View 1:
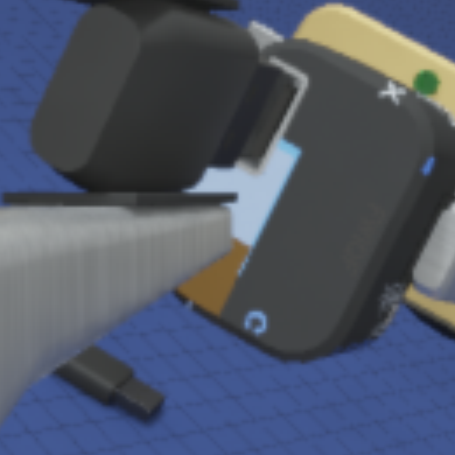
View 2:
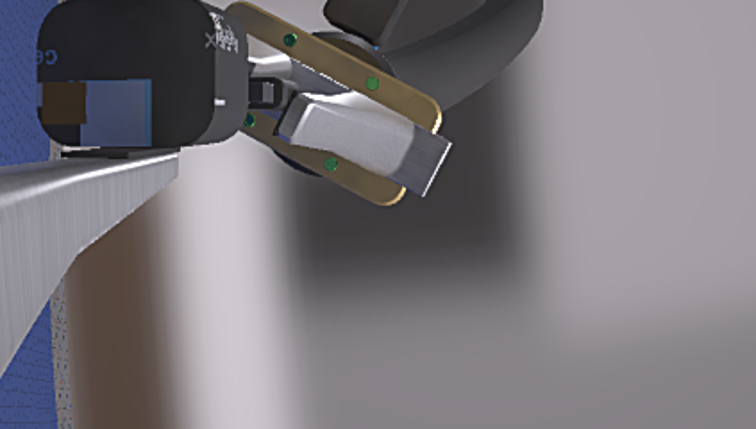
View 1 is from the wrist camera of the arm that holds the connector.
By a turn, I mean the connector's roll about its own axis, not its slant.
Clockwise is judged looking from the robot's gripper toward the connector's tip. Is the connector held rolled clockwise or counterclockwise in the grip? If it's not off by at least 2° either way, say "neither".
clockwise
